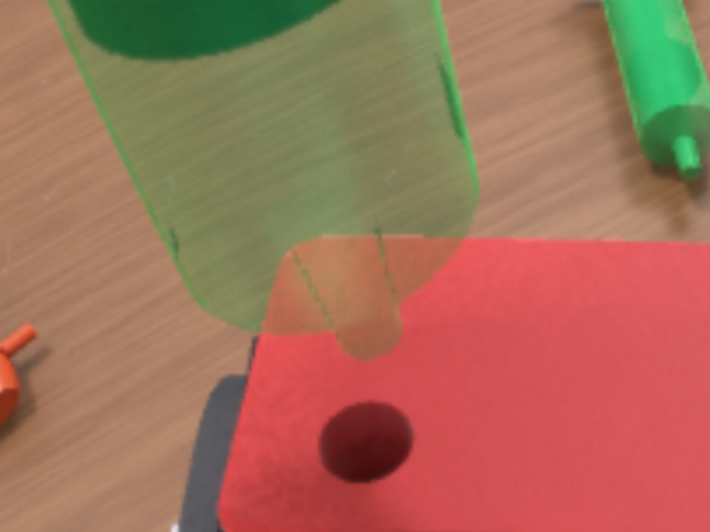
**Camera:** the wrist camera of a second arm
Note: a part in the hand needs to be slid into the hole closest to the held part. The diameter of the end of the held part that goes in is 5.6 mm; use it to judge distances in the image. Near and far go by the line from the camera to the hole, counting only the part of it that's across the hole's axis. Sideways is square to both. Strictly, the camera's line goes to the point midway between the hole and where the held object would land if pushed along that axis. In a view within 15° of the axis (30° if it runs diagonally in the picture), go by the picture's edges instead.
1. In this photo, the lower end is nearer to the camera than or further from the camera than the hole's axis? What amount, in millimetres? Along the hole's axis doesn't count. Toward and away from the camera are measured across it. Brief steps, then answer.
Lower end at [371, 334], hole at [365, 441]
Gap along the axis ≈ 7.3 mm
Pushed straight in, it lands at [387, 396]
Its miss has a component of 37.2 px further from the camera
Scale that way ≈ 10.97 px/mm
Offset = 37.2 / 10.97 = 3.4 mm
Answer: further, 3.4 mm
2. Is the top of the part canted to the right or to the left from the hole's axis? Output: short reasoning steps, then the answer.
Lower end at [371, 334]
20 mm back along its center line: [292, 122]
If it were straight, that would be at [319, 116]
The difference has a component of 27.2 px to the left
At about 17.24 px/mm, that's 27.2 / 17.24 = 1.6 mm
Its top leans asin(1.6 / 20) = 5° that way, so its lower end points to the right
Answer: left
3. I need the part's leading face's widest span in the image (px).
65 px
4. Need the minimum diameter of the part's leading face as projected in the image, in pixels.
49 px
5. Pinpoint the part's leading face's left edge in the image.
[340, 344]
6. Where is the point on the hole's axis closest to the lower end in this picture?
[347, 380]
